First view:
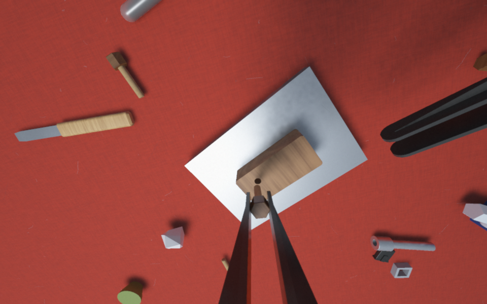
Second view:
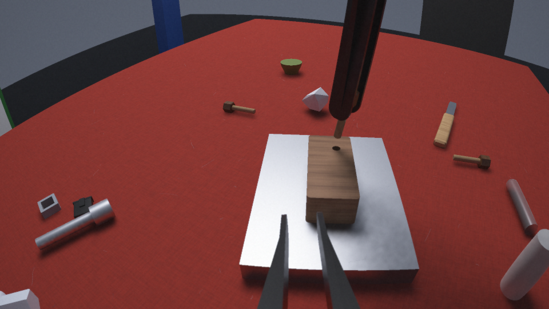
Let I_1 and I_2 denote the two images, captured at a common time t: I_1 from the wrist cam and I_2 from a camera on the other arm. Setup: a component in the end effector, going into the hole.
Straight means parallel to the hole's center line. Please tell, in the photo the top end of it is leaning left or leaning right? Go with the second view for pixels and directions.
right

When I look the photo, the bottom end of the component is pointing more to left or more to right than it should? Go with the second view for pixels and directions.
left
